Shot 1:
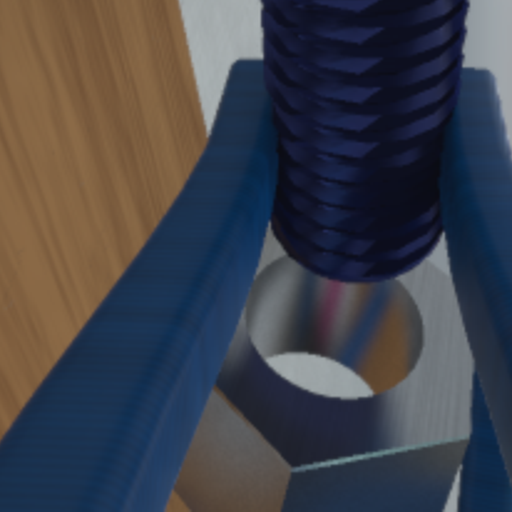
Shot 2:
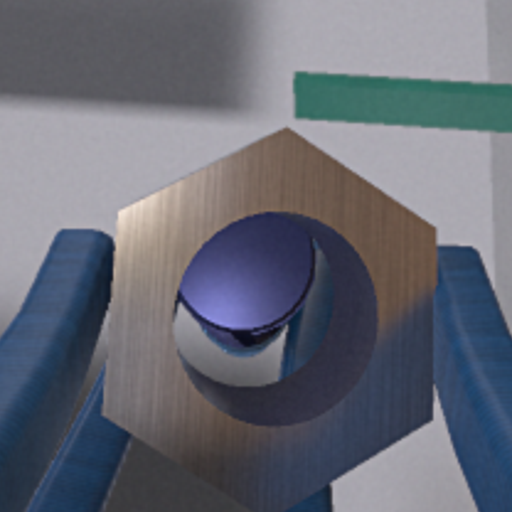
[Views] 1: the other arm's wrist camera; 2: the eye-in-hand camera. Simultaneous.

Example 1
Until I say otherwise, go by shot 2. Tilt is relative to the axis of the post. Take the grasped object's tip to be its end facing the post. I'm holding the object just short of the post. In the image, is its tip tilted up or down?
Up

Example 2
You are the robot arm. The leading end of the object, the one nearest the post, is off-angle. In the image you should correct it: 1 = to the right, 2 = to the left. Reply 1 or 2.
1

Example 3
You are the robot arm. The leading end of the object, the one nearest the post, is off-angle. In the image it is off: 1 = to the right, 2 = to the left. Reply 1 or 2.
2

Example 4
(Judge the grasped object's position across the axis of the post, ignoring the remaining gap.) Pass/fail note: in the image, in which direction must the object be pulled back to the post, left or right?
Left

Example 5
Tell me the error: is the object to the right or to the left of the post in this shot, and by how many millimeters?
To the right, 1.1 millimeters

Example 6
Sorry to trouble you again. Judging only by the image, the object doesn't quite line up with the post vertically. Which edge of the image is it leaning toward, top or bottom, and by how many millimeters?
Bottom, 7.0 mm

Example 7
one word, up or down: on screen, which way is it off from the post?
down

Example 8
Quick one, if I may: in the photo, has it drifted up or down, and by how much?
Down, 7.0 mm
